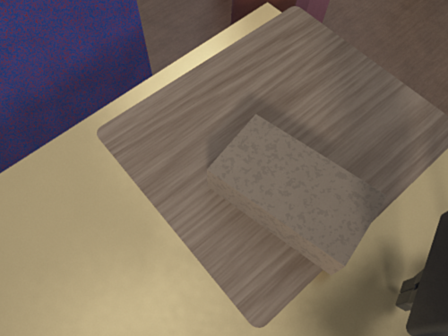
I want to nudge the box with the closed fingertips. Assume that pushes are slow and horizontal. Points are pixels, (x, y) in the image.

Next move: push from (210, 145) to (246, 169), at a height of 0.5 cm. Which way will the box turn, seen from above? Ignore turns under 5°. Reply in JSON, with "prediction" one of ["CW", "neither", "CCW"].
{"prediction": "neither"}

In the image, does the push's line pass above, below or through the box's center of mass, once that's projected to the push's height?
Through it

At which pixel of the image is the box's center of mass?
(291, 190)

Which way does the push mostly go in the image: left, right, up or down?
right
